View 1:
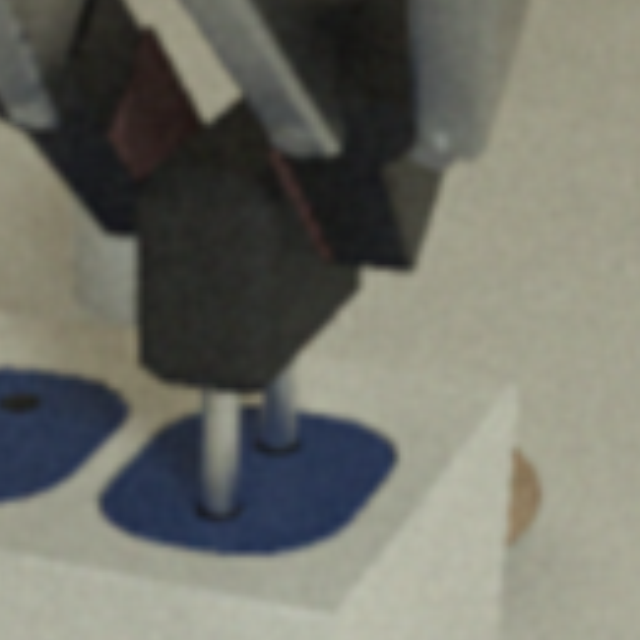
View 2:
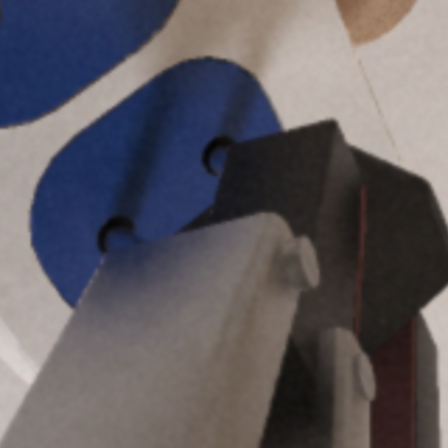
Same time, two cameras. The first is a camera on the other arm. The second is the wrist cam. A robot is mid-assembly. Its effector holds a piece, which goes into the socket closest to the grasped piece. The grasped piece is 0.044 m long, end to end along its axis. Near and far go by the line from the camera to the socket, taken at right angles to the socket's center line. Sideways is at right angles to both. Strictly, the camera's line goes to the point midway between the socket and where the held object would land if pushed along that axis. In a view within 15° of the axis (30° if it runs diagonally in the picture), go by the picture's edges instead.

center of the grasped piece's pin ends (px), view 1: (249, 476)
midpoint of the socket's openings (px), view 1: (248, 476)
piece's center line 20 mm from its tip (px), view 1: (251, 326)
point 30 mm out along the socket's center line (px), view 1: (251, 248)
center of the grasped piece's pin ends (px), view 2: (169, 198)
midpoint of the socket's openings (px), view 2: (169, 195)
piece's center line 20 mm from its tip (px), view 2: (247, 245)
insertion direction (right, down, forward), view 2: [-0.61, -0.34, 0.71]
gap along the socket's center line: 0.2 mm
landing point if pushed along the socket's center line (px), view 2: (169, 197)
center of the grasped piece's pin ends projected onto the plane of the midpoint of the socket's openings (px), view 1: (249, 477)
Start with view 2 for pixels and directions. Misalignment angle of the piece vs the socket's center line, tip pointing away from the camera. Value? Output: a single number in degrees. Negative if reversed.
0
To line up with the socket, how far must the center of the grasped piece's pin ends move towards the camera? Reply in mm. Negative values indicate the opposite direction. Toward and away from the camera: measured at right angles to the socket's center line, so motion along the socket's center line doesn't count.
0.2
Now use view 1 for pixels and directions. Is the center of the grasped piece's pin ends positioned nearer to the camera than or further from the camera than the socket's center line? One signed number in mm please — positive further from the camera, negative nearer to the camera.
-0.3
